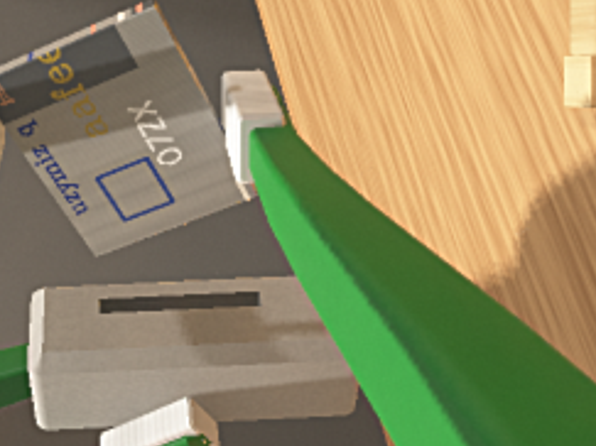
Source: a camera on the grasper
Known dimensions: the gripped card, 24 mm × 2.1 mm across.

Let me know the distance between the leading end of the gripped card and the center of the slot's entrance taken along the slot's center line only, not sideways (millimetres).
21.7
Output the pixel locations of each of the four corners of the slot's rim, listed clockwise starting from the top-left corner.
(98, 298), (259, 291), (261, 305), (98, 313)
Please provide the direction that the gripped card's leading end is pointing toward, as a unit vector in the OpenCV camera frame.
[0.44, 0.70, 0.56]
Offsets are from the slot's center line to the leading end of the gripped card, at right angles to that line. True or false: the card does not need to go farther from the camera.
False
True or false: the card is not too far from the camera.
True
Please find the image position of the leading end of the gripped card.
(175, 222)
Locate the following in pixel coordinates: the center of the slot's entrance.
(179, 302)
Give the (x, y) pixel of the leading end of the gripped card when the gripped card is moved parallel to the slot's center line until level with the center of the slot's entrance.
(175, 327)
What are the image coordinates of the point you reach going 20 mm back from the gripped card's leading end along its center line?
(108, 115)
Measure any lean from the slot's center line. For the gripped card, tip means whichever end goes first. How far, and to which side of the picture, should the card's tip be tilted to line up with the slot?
24° to the left
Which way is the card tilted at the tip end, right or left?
Right
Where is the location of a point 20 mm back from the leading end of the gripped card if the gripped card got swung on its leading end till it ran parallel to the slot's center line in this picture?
(174, 106)
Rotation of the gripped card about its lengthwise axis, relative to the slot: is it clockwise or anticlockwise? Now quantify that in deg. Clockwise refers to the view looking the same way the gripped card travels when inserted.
0°
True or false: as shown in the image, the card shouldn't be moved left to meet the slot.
True
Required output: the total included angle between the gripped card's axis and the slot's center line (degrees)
24
